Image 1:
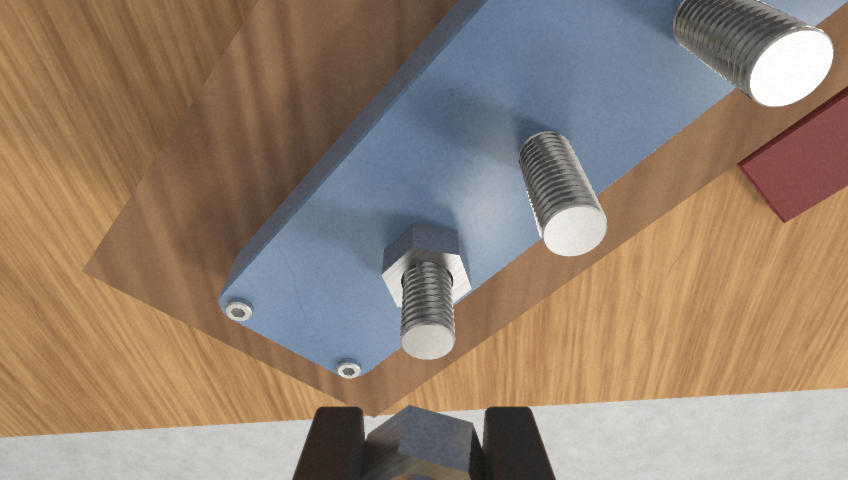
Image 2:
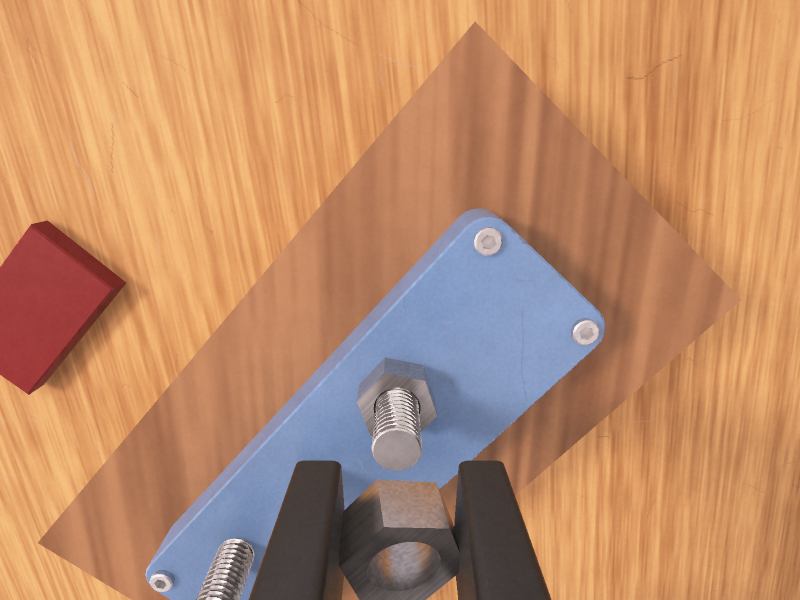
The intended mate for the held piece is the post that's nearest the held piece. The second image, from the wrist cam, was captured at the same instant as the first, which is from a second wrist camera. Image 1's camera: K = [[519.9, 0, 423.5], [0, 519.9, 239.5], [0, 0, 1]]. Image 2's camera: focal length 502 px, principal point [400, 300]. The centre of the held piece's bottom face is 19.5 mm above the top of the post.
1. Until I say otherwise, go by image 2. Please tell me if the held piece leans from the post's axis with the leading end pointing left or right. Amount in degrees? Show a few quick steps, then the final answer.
Leading end at [395, 517]
10 mm back along its center line: [406, 577]
If it were straight, that would be at [395, 569]
The difference has a component of 11.2 px right
At about 7.26 px/mm, that's 11.2 / 7.26 = 1.5 mm
Its back end leans asin(1.5 / 10) = 9° that way, so its leading end points left
=> left, 9°
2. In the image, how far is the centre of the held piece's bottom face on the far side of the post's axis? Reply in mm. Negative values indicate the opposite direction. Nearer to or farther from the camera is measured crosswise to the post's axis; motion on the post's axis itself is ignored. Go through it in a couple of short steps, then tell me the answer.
Image 2: leading end at [395, 517], post at [396, 450]
Image 1: leading end at [428, 449], post at [427, 342]
Let g be the gap along the axis, d the offset away from image 2's camera, and s the offset to the right in image 2
s ≈ 0.0 mm
In image 2 it looks 10.0 mm out along the axis: 0.56 g + 0.83 d = 10.0
In image 1 it looks 15.4 mm out along the axis: 0.75 g - 0.66 d - 0.01 s = 15.4
Solving: g = 19.5 mm, d = -1.1 mm
=> -1.1
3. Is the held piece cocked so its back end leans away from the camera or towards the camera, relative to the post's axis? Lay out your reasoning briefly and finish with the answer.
Leading end at [395, 517]
10 mm back along its center line: [406, 577]
If it were straight, that would be at [395, 569]
The difference has a component of 9.2 px away from the camera
At about 5.72 px/mm, that's 9.2 / 5.72 = 1.6 mm
Its back end leans asin(1.6 / 10) = 9° that way, so its leading end points towards the camera
=> away
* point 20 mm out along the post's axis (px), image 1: [428, 447]
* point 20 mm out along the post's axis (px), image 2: [395, 526]
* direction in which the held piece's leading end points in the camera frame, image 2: [-0.15, -0.45, 0.88]
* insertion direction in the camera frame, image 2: [0.00, -0.30, 0.95]
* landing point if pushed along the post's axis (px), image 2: [396, 445]
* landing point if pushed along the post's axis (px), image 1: [427, 347]
